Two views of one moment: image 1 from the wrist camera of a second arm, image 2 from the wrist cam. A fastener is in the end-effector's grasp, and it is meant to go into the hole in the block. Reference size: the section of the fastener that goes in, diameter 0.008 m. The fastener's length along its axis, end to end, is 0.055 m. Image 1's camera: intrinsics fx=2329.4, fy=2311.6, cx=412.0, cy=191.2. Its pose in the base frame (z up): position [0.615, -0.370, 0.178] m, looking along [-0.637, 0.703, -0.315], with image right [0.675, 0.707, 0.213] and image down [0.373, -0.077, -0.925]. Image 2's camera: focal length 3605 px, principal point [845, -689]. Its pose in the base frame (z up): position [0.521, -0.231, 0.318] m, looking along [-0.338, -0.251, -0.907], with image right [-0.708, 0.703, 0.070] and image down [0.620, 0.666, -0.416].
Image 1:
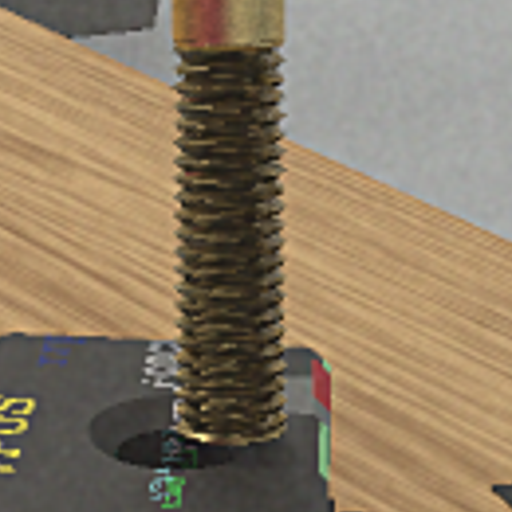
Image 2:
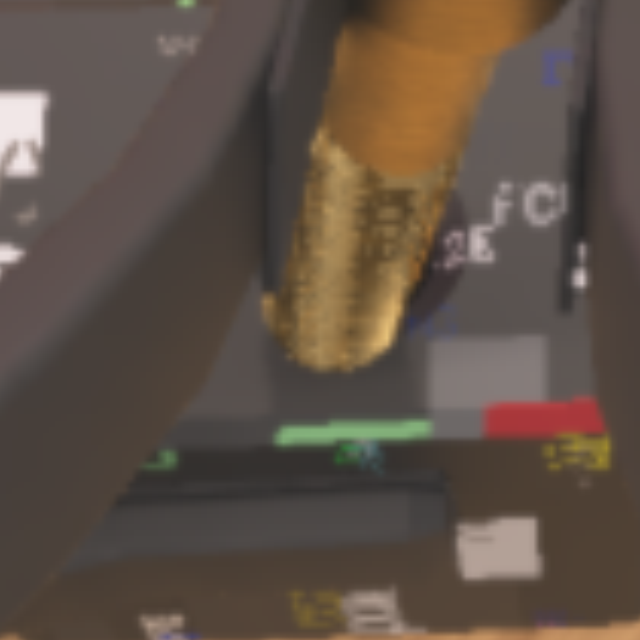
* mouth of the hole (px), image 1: [174, 431]
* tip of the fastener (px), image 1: [231, 432]
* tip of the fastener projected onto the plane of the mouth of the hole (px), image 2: [333, 310]
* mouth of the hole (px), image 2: [361, 240]
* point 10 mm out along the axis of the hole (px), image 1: [178, 302]
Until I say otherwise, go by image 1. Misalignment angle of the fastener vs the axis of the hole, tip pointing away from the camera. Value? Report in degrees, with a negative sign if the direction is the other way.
-11
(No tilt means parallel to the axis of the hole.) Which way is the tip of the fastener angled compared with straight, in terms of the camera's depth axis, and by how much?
Toward the camera, 11°
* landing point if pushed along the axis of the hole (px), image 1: [230, 442]
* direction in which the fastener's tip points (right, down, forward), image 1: [-0.01, 0.99, 0.16]
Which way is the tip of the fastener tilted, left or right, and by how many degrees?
Right, 2 degrees
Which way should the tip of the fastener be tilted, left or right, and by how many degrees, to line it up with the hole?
Left, 2 degrees
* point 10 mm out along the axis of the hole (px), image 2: [349, 179]
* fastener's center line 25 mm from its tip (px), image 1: [229, 82]
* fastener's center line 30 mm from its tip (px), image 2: [405, 85]
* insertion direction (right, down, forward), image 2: [-0.05, 0.55, 0.83]
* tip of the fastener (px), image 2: [332, 306]
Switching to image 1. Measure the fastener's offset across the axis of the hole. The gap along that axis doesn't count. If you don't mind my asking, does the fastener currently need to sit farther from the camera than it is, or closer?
farther
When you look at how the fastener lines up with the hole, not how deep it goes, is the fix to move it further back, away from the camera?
Yes
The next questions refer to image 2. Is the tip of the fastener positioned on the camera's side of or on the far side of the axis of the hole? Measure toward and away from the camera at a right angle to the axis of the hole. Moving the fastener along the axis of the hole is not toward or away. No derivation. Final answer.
camera's side
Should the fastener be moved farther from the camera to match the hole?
Yes
